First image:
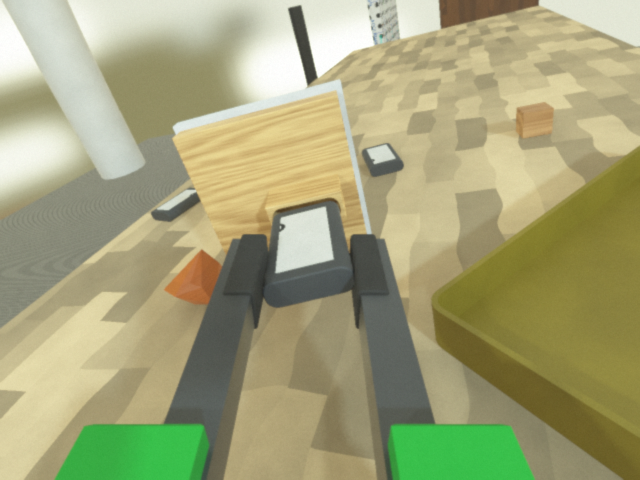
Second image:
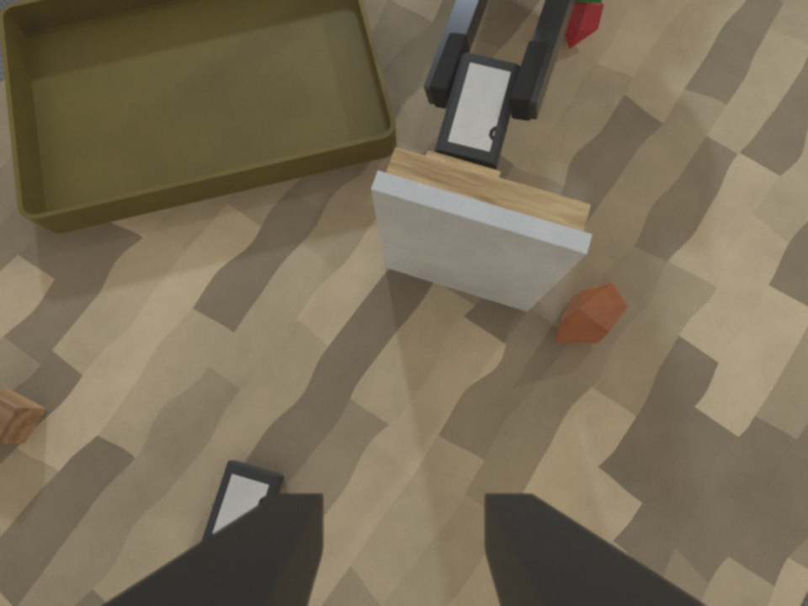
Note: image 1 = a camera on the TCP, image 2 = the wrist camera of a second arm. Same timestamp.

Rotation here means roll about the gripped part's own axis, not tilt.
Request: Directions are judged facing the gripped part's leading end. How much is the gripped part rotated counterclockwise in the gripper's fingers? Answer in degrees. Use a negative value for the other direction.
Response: -14
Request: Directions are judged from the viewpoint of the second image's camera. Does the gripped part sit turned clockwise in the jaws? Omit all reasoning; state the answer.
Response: Yes
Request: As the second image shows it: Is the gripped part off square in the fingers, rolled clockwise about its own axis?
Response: Yes
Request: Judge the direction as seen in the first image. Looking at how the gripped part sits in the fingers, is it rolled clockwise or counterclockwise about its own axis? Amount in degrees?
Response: 14° counterclockwise
